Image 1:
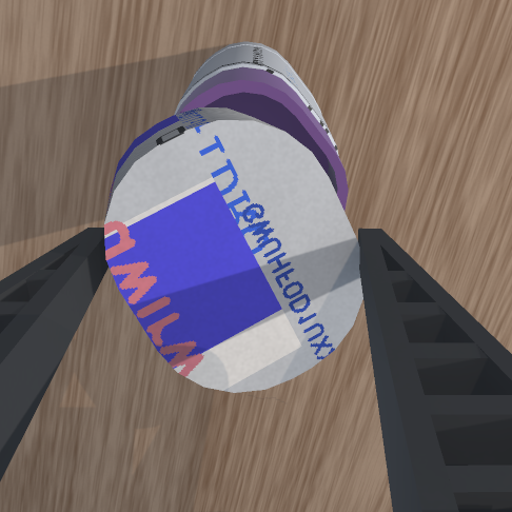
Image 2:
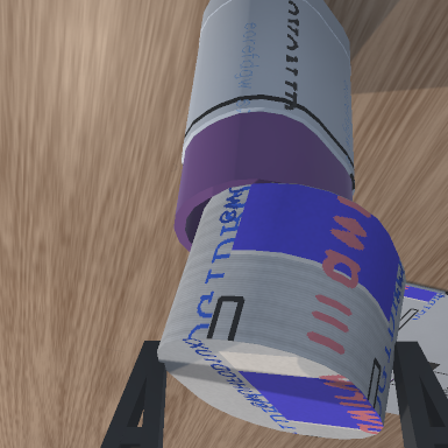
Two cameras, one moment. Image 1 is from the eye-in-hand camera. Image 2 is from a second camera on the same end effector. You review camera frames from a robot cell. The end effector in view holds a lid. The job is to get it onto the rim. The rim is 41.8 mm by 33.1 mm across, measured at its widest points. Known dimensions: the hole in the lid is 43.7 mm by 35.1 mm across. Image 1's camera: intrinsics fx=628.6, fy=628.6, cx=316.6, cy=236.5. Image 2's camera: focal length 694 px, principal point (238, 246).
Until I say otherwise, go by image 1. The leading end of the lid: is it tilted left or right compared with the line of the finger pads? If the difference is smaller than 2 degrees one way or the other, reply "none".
Left

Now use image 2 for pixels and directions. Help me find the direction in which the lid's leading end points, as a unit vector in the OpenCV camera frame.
[0.25, -0.85, 0.47]

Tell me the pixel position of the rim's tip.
(265, 243)

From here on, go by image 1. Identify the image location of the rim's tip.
(257, 177)

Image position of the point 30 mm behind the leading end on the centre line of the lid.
(242, 262)

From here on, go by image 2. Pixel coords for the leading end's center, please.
(305, 250)

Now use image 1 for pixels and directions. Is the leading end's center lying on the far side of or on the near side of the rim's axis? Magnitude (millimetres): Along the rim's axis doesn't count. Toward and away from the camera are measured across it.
Far side, 7.9 mm

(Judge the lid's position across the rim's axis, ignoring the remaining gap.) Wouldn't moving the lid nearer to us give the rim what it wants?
Yes

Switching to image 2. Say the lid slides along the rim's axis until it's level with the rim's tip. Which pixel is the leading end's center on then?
(305, 225)

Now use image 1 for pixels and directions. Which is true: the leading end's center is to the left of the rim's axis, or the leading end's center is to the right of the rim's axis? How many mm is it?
Left, 7.3 mm

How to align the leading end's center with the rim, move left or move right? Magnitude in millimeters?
Right, 7.3 mm

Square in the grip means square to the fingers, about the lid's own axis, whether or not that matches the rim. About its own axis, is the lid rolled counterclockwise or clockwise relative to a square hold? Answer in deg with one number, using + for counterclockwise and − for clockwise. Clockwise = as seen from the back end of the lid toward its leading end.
+25

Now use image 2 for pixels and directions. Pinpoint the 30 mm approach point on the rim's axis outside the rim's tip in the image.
(258, 368)

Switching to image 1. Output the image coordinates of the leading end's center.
(219, 220)

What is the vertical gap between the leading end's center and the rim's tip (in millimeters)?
6.6 mm

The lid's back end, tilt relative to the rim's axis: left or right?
Right

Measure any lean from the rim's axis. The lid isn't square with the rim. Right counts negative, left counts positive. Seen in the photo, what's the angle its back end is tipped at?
-10°

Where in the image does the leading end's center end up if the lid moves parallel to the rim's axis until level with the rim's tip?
(221, 209)

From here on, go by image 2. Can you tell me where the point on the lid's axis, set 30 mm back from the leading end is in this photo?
(271, 390)

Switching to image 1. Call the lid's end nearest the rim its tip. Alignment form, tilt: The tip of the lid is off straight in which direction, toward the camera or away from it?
The tip is off straight by 8° away from the camera.

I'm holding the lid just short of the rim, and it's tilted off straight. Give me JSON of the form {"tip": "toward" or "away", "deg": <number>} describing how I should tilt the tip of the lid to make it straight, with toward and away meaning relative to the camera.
{"tip": "toward", "deg": 8}

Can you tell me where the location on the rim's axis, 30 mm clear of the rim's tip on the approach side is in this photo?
(257, 229)

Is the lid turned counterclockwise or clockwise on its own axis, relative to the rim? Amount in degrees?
Clockwise, 13 degrees

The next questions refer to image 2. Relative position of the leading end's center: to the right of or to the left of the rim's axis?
Right

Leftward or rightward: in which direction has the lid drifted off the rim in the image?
Rightward
